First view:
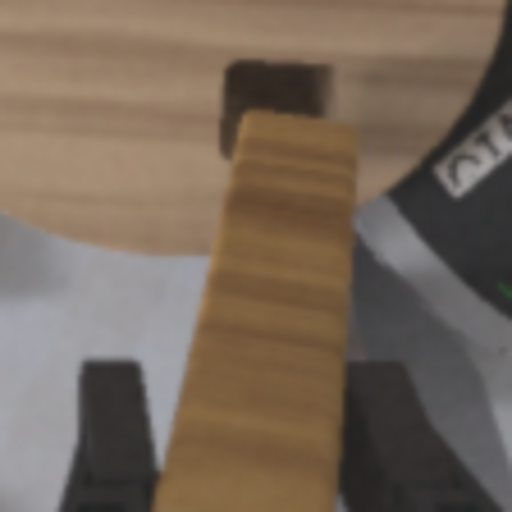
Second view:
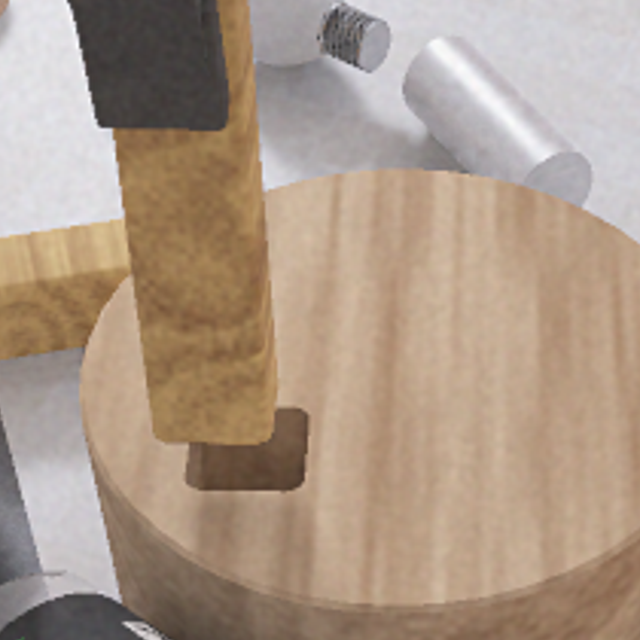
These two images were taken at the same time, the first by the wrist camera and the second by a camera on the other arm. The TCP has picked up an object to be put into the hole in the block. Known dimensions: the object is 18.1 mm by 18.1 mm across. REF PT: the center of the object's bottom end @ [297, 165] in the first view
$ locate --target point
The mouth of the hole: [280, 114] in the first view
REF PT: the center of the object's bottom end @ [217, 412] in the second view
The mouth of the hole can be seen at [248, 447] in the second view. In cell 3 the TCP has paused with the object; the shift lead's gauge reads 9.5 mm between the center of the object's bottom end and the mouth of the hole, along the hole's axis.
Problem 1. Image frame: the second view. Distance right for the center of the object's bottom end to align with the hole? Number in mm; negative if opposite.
4.0

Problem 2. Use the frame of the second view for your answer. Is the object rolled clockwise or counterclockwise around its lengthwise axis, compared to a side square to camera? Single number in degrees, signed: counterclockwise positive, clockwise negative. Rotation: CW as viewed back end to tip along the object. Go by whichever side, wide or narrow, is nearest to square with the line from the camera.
-9

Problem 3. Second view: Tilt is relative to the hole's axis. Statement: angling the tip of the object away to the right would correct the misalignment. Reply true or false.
true

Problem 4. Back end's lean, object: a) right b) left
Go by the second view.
a

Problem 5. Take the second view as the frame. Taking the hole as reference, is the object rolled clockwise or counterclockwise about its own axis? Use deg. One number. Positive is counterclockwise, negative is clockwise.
0

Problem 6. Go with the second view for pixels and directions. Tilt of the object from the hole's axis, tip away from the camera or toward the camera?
Toward

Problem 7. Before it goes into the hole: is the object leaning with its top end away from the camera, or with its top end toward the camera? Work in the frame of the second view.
away

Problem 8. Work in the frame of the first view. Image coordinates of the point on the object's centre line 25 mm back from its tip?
[284, 254]

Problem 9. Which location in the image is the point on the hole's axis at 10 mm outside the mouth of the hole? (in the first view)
[285, 145]

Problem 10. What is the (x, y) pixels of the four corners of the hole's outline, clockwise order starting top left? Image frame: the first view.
[224, 58], [344, 65], [334, 169], [217, 161]

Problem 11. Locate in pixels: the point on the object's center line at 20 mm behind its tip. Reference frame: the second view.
[205, 299]

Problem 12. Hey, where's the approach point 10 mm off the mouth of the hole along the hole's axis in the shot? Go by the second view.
[242, 401]

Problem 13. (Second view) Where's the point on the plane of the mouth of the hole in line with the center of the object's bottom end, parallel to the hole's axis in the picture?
[223, 457]

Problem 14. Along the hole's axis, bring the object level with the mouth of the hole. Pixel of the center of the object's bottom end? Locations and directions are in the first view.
[291, 135]
